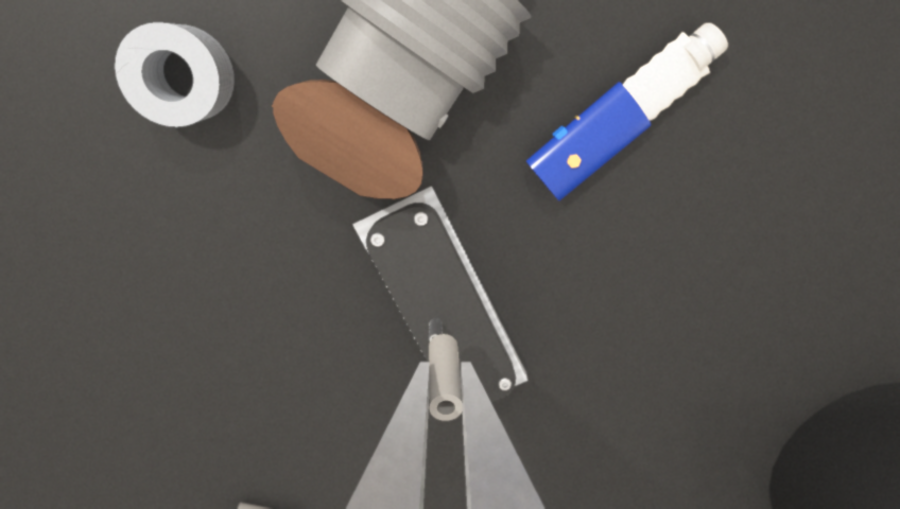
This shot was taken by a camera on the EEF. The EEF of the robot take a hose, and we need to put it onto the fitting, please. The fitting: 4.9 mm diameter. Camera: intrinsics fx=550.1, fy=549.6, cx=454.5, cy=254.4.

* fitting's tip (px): (435, 339)
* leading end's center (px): (443, 345)
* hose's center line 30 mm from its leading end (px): (446, 406)
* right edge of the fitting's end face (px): (440, 339)
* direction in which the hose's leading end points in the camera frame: [-0.05, -0.43, 0.90]
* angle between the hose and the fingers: 11 degrees
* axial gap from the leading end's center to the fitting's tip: 8.2 mm
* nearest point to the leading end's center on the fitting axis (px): (434, 349)
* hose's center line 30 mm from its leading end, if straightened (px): (442, 389)
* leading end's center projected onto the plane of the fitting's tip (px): (443, 336)

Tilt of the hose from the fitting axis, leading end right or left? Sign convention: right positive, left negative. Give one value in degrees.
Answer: -2

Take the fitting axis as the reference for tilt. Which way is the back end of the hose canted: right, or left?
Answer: It's canted right.

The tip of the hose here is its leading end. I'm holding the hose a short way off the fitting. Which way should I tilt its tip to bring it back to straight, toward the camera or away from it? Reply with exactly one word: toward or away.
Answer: away

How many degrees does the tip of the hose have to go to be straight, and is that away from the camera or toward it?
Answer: 11°, away from the camera

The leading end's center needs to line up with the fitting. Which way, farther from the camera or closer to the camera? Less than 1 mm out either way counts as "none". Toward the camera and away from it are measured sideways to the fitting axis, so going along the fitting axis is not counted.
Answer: farther

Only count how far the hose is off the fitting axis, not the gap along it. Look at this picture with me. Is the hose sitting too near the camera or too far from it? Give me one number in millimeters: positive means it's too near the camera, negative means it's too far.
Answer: +1.4 mm
